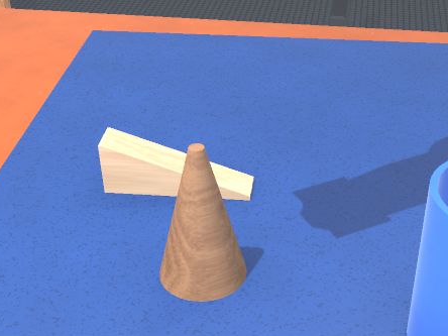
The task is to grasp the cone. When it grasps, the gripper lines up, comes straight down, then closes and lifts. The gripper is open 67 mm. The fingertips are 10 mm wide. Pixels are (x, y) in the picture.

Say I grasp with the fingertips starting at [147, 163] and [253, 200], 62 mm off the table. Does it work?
Yes.
